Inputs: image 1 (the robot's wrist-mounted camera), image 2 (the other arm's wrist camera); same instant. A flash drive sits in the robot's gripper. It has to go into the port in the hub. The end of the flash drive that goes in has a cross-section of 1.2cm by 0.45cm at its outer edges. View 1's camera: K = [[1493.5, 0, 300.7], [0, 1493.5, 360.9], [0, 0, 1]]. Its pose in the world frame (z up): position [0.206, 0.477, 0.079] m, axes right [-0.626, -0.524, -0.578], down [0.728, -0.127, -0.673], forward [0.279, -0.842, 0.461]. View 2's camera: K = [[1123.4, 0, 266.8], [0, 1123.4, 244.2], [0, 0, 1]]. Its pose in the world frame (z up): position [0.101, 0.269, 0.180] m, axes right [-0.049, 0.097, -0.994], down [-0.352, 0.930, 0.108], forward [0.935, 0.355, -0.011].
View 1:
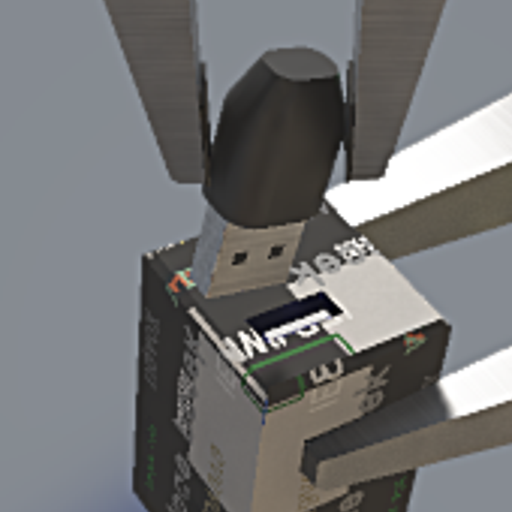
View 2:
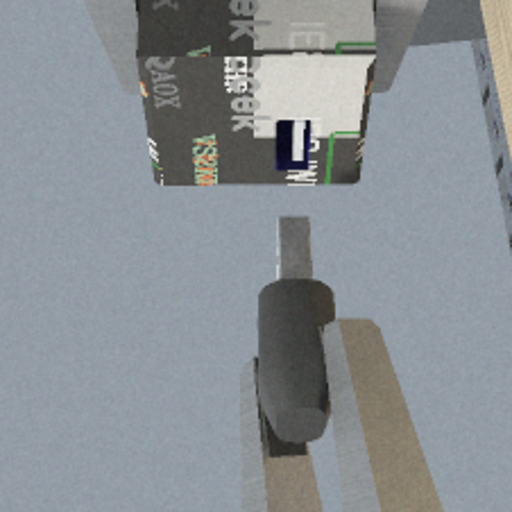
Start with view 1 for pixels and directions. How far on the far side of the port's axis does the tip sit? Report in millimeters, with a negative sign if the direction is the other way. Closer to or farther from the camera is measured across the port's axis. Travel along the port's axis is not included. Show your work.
View 1: tip at (237, 280), port at (294, 316)
View 2: tip at (292, 242), port at (292, 146)
Let g be the gap along the axis, d the offset away from view 1's camera, and s the offset to the right in view 1
s ≈ -7.7 mm
In view 1 it looks 3.4 mm out along the axis: 0.73 g + 0.68 d + 0.02 s = 3.4
In view 2 it looks 13.9 mm out along the axis: 0.82 g - 0.37 d - 0.45 s = 13.9
Solving: g = 10.2 mm, d = -5.7 mm
Final answer: -5.7
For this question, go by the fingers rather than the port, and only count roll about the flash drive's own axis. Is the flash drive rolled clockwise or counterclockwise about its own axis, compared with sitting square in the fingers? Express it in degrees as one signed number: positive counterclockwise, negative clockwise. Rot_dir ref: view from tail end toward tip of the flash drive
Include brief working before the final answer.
Across its tip, its midline runs from (196, 288) to (277, 272)
Square in the fingers, that would run from (190, 271) to (285, 289)
So it's rolled about 33° counterclockwise
Final answer: 33
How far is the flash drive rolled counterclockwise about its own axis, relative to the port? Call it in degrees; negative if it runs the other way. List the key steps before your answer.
Across its tip, its midline runs from (196, 288) to (277, 272)
Matched to the port, that would run from (196, 289) to (277, 272)
So it's rolled about 1° clockwise
Final answer: -1
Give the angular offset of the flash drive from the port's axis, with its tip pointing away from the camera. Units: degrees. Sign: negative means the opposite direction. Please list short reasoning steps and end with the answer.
If it were straight, the flash drive would be seen about 48° from end-on
It's seen about 54° from end-on
Its tail end leans 54 - 48 = 6° farther from the camera, so its tip points closer to the camera
Final answer: -6
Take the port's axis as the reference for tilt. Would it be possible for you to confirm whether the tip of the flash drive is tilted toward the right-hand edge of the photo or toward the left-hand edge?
It is tilted toward the left-hand edge.
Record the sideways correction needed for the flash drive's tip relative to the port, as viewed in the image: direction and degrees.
Right, 8°
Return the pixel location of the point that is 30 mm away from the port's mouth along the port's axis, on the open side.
(321, 129)
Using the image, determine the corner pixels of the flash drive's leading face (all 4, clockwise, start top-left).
(187, 277), (268, 261), (287, 283), (206, 300)
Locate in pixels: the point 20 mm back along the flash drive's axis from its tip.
(277, 144)
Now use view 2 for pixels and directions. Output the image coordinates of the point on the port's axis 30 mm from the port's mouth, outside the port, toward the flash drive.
(297, 335)
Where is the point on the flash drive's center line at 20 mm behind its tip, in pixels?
(297, 355)
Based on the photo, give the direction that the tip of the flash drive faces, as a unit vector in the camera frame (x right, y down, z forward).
[-0.02, -0.77, 0.64]
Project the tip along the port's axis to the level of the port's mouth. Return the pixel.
(291, 183)
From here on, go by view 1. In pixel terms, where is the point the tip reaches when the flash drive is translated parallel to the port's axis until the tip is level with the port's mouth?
(231, 339)
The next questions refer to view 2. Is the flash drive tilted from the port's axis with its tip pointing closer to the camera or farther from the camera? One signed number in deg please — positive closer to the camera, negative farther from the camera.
-10
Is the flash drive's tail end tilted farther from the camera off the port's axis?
no
